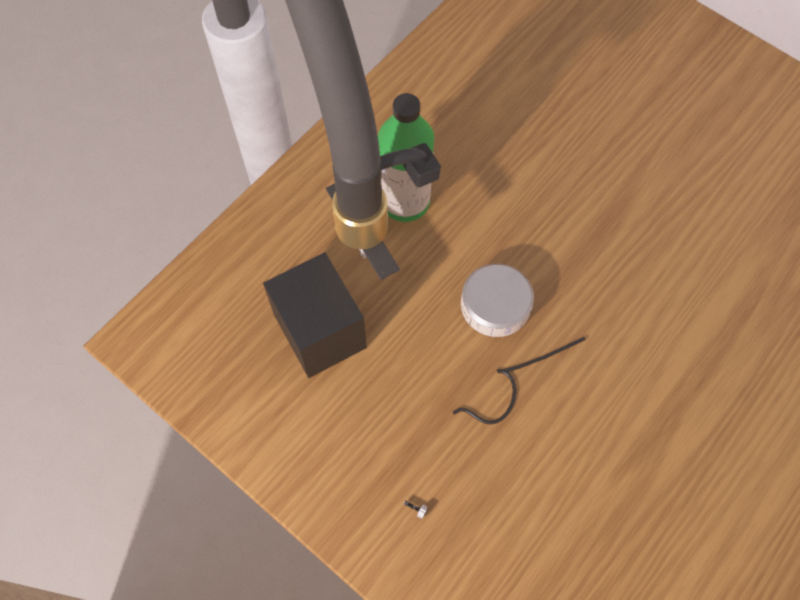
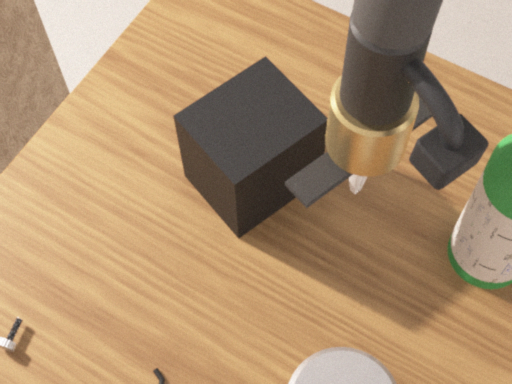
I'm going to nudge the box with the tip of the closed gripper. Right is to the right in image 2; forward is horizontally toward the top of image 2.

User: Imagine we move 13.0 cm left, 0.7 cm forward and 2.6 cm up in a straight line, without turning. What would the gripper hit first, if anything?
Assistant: The box
